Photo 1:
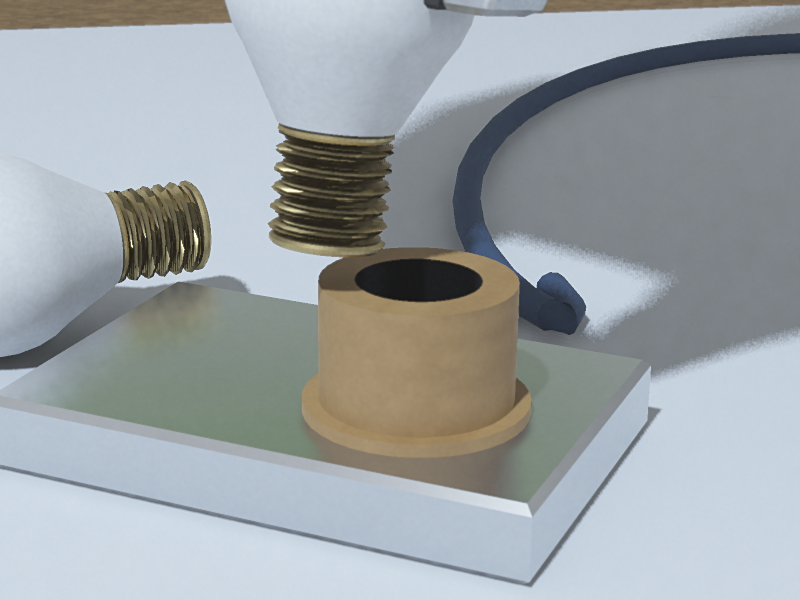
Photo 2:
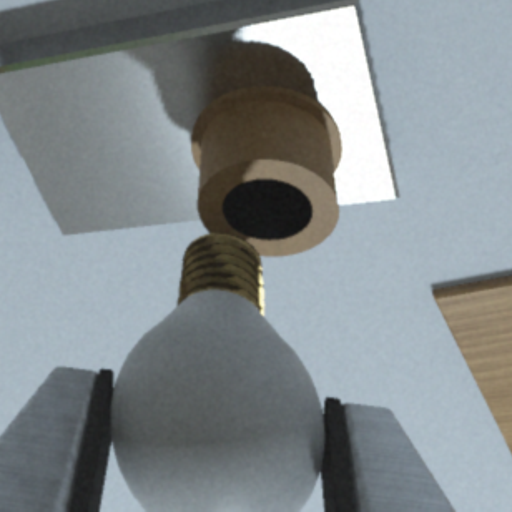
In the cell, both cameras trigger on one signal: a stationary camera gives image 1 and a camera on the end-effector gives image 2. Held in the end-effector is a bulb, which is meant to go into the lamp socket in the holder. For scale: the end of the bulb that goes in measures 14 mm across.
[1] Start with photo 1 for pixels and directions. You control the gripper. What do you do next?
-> Swing the bulb's tail end 5 degrees left and 7 degrees towards the camera, pivoting on its leading end. Move the bulb 11.0 mm right and 1.8 mm away from the camera. Then push it straight in.
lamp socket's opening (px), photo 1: [418, 279]
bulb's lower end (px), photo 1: [325, 244]
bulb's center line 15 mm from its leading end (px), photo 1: [338, 117]
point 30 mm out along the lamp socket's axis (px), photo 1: [423, 29]
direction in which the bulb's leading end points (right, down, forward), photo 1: [-0.10, 0.97, 0.23]
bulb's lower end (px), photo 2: [222, 261]
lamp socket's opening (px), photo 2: [267, 210]
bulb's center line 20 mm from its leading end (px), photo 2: [218, 354]
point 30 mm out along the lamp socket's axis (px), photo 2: [271, 373]
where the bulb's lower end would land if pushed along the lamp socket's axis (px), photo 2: [222, 239]
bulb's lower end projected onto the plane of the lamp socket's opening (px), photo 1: [325, 283]
